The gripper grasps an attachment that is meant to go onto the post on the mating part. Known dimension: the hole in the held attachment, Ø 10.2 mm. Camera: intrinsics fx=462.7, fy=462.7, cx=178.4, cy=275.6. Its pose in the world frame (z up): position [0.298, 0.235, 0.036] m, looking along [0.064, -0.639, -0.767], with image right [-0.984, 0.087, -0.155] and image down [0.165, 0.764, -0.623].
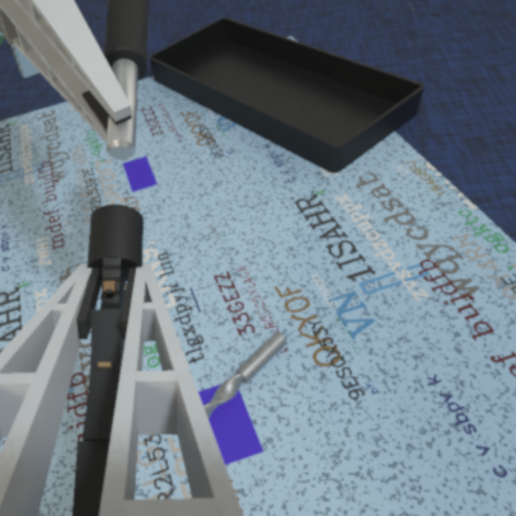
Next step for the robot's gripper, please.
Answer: It's lined up and straight, so slide it straight on.

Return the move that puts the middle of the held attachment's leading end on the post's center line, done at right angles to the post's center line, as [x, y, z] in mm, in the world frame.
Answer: [-0.2, 0.1, 0.2]

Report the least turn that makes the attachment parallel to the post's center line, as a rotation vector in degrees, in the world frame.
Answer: [0, 0, 0]

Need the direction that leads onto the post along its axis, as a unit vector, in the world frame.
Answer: [-0.10, -0.97, 0.23]

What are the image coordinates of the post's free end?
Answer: (120, 153)

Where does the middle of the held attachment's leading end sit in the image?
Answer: (117, 218)

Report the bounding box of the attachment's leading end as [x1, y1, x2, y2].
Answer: [90, 203, 143, 232]

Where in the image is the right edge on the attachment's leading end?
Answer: (143, 220)

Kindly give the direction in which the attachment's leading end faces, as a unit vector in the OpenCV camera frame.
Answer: [-0.02, -0.90, 0.44]

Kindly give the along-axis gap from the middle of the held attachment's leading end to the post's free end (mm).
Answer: 25.5

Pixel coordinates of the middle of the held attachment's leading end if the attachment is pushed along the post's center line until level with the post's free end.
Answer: (120, 153)

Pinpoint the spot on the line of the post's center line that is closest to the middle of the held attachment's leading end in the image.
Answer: (117, 218)
